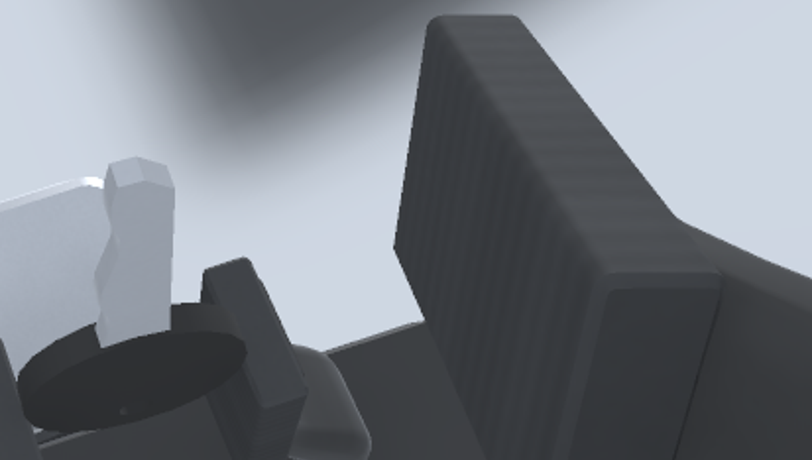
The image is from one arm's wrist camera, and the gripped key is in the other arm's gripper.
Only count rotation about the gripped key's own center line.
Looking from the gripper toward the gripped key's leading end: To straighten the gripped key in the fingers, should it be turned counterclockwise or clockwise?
Clockwise
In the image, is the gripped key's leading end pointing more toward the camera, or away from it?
Toward
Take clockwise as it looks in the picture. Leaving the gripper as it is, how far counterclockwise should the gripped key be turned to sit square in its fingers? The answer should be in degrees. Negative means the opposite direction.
+3
